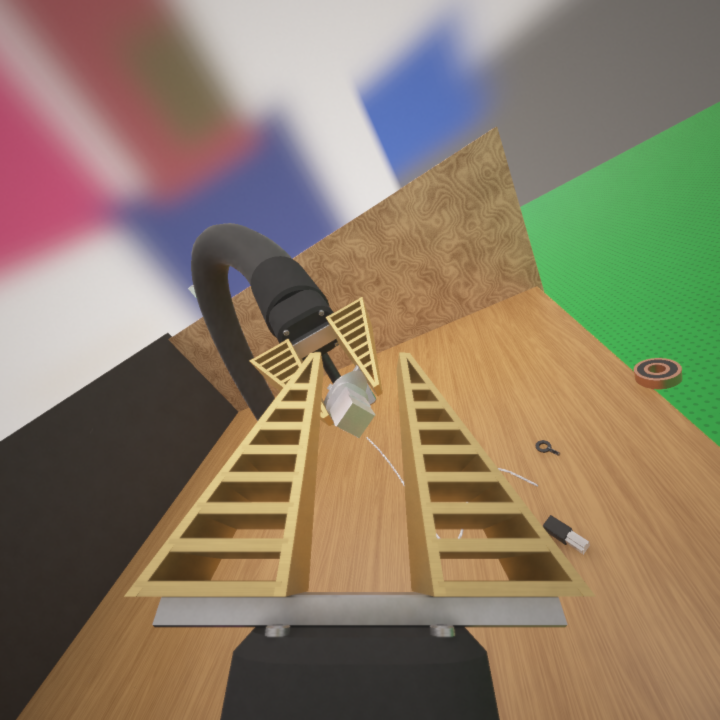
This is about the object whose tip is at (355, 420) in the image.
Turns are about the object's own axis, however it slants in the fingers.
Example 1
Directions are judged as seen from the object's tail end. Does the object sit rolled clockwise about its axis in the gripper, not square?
Yes
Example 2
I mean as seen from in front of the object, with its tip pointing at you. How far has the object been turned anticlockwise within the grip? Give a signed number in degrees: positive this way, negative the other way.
27
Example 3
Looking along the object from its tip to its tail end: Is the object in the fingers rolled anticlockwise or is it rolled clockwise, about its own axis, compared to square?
Anticlockwise
